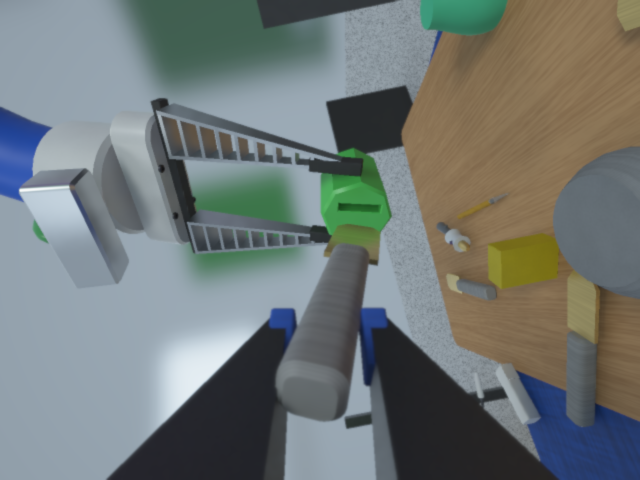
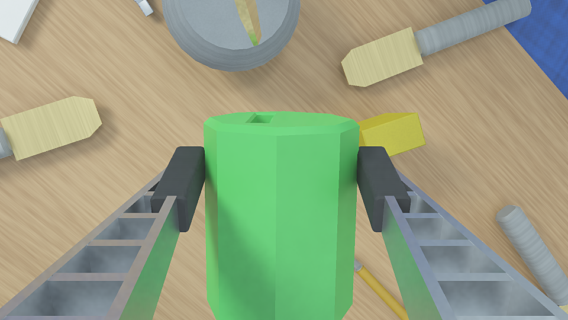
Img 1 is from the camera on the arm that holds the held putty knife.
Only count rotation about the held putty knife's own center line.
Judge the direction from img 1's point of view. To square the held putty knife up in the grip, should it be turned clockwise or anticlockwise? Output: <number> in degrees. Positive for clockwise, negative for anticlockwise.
-6.8
